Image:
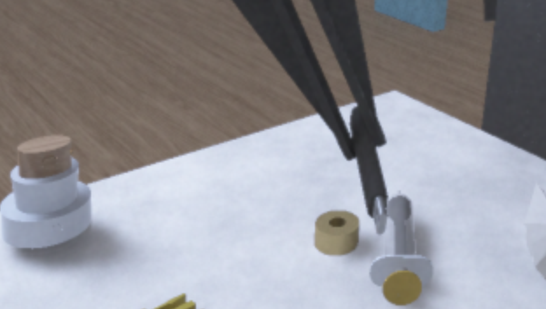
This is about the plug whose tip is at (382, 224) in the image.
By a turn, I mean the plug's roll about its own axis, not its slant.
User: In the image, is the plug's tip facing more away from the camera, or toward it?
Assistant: toward

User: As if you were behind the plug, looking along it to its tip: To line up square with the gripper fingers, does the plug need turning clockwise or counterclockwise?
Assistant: clockwise

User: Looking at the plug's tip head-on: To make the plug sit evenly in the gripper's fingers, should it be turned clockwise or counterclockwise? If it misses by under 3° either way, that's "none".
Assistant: counterclockwise

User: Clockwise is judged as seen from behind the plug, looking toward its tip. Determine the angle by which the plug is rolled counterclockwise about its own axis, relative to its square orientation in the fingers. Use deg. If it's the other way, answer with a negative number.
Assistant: 30
